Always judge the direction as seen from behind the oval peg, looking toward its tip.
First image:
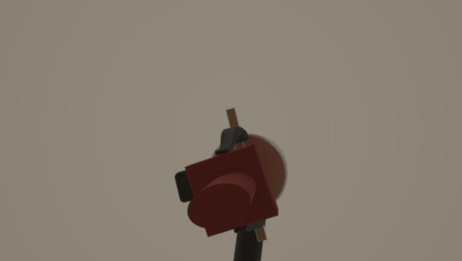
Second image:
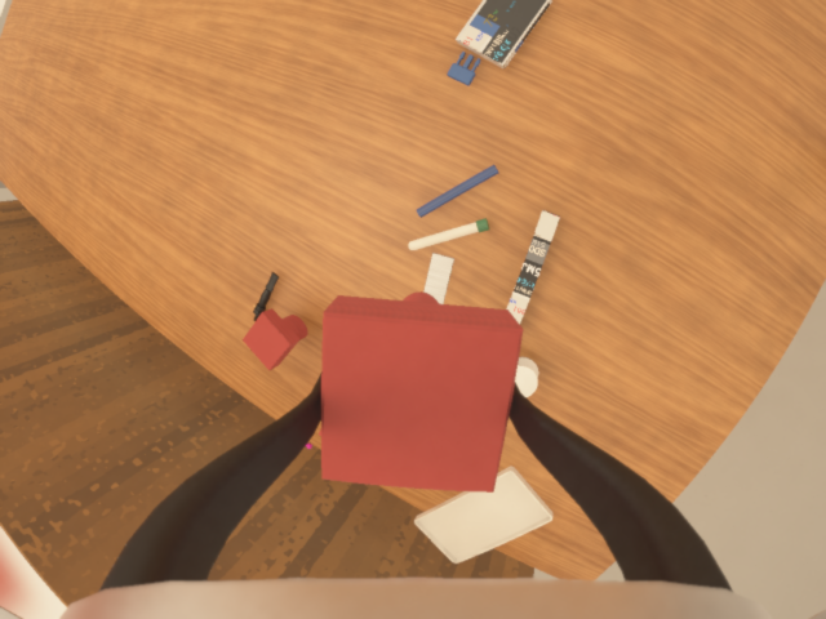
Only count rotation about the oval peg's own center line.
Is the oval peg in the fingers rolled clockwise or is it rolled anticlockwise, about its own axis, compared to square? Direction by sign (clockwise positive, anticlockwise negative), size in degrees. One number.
5
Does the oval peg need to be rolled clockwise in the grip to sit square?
No
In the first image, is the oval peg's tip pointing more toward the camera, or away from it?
Toward
